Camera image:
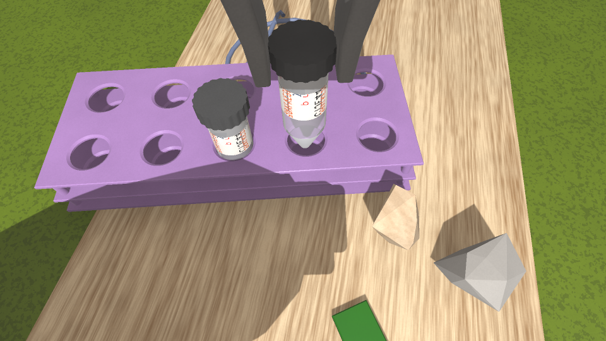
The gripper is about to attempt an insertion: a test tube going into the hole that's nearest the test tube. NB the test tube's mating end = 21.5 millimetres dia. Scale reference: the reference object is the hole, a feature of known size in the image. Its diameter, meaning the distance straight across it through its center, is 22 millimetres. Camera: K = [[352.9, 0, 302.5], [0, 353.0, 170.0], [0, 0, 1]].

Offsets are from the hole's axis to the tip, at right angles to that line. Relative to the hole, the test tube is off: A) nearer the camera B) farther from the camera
A
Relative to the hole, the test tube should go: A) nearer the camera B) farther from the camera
B
